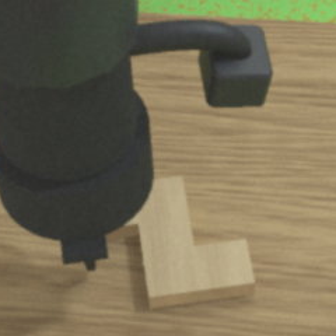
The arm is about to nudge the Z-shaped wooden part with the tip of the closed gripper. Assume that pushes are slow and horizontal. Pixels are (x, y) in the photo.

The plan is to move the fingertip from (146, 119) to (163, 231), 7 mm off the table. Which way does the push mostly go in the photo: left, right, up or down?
down

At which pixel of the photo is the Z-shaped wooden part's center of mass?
(166, 240)

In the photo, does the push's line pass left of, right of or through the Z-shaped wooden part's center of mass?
Through it

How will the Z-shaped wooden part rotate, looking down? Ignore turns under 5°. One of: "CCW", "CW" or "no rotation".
no rotation
